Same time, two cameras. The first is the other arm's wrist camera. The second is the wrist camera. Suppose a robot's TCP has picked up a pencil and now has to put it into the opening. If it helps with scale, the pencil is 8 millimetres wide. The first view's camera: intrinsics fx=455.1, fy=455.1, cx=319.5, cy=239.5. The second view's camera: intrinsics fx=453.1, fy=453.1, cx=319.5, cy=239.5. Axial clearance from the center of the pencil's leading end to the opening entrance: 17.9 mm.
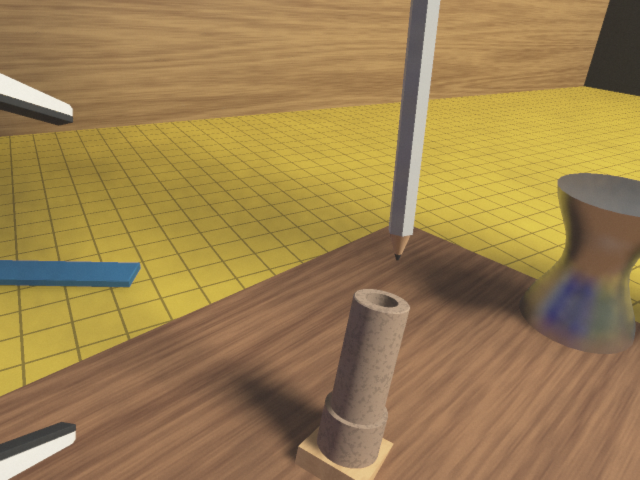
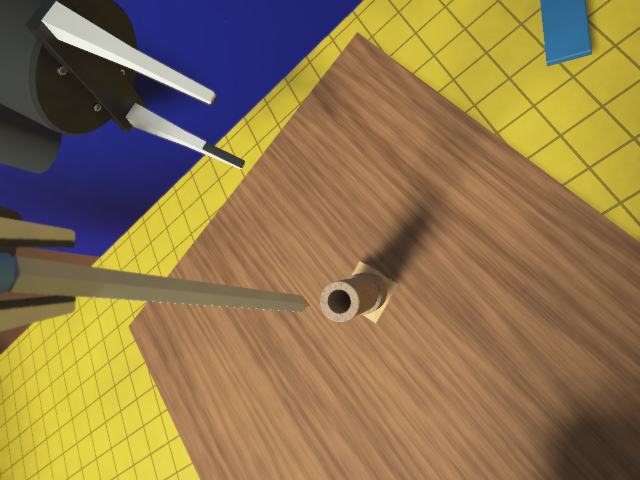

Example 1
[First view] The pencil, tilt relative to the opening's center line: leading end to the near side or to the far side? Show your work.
If it were straight, the pencil would be seen about 75° from end-on
It's seen about 67° from end-on
Its rear end leans 75 - 67 = 8° to the near side, so its leading end points to the far side
Answer: Far side
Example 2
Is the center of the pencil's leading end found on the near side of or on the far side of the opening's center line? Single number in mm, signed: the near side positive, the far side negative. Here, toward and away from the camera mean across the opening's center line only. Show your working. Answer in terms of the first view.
The first view: leading end at (397, 260), opening at (381, 300)
The second view: leading end at (308, 304), opening at (339, 301)
Let g be the gap along the axis, d the offset away from the first view's camera, and s the offset to the right in the first view
s ≈ 2.0 mm
In the first view it looks 13.6 mm out along the axis: 0.94 g + 0.35 d = 13.6
In the second view it looks 13.8 mm out along the axis: 0.3 g - 0.81 d + 0.51 s = 13.8
Solving: g = 17.9 mm, d = -9.2 mm
Answer: 9.2
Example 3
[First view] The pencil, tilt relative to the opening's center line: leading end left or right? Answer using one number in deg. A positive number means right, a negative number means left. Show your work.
Leading end at (397, 260)
50 mm back along its center line: (414, 97)
If it were straight, that would be at (435, 100)
The difference has a component of 20.5 px left
At about 3.52 px/mm, that's 20.5 / 3.52 = 5.8 mm
Its rear end leans asin(5.8 / 50) = 7° that way, so its leading end points right
Answer: 7
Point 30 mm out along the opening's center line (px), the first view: (401, 217)
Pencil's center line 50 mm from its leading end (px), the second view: (246, 298)
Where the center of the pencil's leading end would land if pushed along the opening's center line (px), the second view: (321, 300)
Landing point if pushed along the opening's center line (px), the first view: (385, 310)
